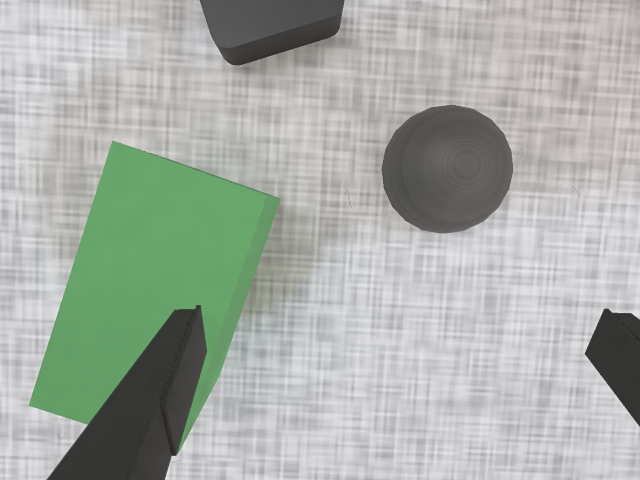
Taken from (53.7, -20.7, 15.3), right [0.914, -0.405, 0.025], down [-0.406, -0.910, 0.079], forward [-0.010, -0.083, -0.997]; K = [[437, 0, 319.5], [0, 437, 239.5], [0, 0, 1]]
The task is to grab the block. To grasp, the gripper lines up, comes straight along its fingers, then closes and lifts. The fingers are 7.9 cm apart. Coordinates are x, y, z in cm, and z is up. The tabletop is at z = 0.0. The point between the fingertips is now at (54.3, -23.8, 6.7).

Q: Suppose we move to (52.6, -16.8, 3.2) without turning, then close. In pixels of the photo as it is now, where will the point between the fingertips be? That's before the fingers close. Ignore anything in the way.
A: (212, 84)

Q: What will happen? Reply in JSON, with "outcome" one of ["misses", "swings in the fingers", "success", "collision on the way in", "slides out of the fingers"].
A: {"outcome": "misses"}

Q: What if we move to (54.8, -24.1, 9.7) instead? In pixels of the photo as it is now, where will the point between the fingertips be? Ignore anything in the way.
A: (490, 399)

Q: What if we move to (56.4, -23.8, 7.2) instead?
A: (507, 293)

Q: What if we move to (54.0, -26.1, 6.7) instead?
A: (428, 435)

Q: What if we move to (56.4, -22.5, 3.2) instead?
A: (423, 223)

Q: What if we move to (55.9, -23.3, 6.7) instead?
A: (461, 276)

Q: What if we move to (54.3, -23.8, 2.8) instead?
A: (372, 290)

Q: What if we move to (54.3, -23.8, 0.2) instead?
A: (362, 276)

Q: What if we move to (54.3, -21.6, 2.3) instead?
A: (342, 223)
